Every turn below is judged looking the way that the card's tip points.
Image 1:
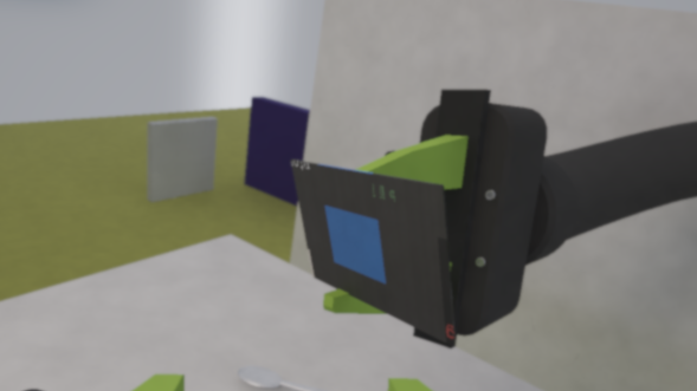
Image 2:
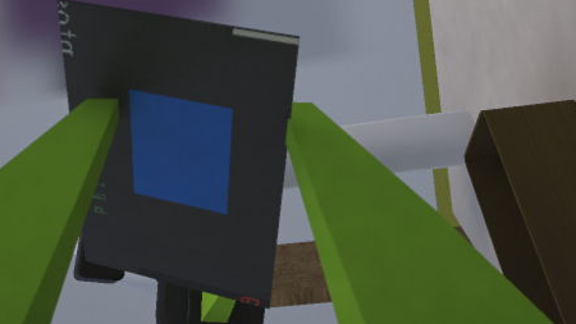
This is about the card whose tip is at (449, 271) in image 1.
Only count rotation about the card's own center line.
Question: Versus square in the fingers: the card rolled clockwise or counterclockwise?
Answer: clockwise
